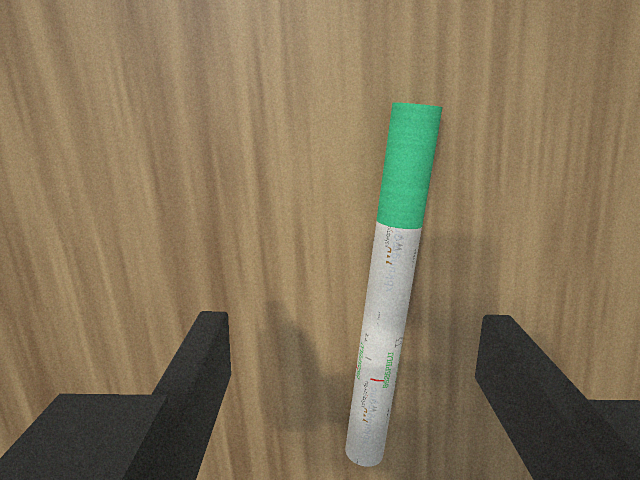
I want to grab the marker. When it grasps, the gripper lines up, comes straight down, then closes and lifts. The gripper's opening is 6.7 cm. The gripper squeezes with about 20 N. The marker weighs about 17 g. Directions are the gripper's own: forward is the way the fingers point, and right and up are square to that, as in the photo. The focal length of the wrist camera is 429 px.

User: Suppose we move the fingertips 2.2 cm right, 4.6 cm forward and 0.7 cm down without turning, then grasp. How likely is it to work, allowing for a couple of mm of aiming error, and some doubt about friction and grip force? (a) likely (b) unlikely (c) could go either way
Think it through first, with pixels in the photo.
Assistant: Open fingertips: (313, 295) and (490, 298)
Their height above the table: 0.6 cm
Way in: clear.
The fingers overlap it by 1.0 cm from their tips.
Width at the pads: 1.6 cm
Once gripped, the pads press on it head-on.
Weight: about 17 g
Center of mass: (387, 299), 0.0 cm horizontally from the middle of where it's gripped
The pads can hold that.
Answer: a
